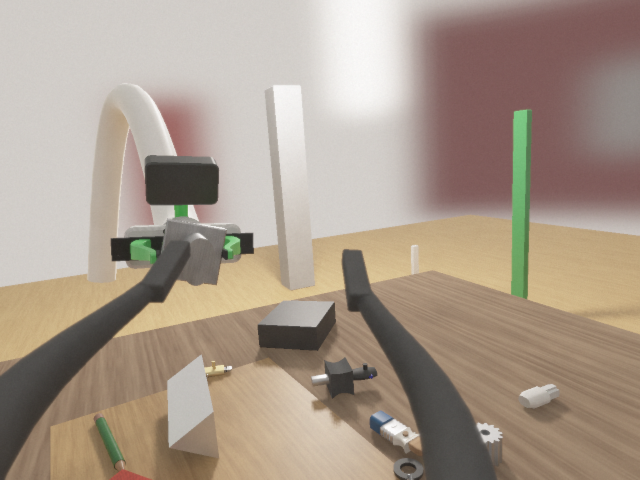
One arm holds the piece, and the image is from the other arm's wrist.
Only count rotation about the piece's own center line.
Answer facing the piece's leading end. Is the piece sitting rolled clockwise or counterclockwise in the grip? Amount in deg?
clockwise, 12 degrees
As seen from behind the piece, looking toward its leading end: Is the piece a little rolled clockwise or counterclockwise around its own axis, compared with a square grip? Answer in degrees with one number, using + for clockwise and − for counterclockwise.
-12
